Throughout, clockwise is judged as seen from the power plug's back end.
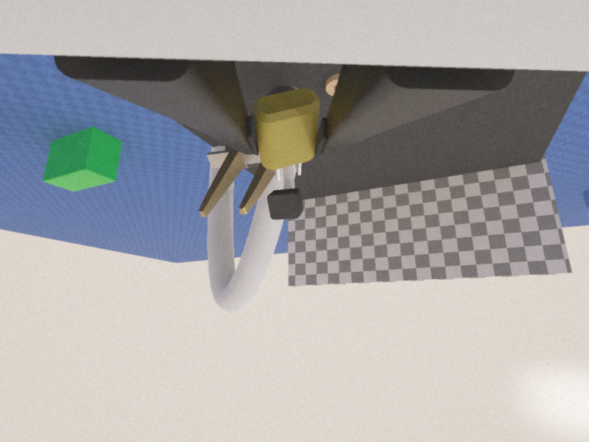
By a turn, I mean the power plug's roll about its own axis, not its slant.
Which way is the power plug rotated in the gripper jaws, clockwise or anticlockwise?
anticlockwise
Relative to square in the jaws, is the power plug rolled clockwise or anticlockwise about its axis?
anticlockwise
